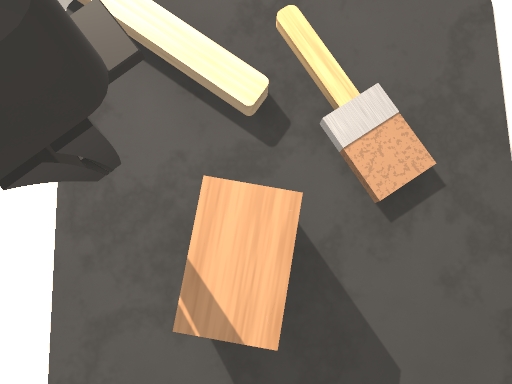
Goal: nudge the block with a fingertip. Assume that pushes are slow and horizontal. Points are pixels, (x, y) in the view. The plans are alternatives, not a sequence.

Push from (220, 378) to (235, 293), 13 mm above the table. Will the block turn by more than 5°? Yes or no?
No

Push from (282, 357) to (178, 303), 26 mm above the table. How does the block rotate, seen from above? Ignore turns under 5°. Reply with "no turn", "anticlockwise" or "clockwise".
clockwise

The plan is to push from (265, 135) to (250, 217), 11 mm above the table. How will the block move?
It slides along with almost no turn.

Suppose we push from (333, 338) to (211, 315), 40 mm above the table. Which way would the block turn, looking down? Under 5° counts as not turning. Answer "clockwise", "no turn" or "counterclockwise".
clockwise
